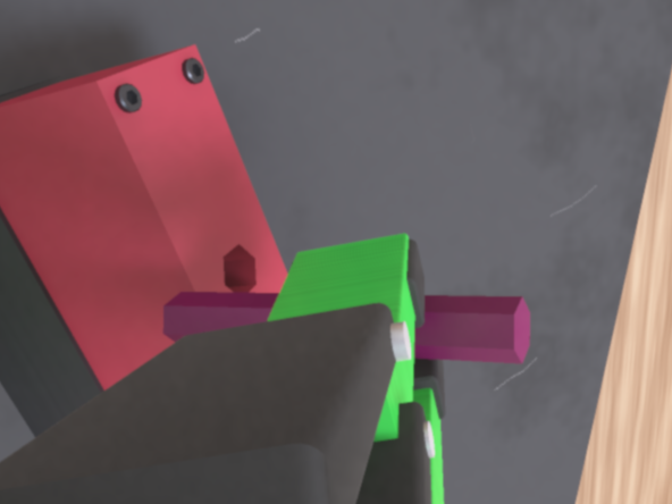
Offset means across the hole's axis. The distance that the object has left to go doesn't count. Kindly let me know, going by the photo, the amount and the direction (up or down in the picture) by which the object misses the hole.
Down, 10.3 mm

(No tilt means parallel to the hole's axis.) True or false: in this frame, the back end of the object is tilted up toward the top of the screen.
False

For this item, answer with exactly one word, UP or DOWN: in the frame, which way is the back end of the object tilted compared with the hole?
DOWN

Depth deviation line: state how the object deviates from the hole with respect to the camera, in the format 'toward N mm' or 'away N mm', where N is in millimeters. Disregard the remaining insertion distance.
toward 24.2 mm

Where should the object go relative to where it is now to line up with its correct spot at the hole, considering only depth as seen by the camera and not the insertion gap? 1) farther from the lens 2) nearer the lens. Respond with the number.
1

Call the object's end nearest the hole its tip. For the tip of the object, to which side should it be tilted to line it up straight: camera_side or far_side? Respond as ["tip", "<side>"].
["tip", "far_side"]
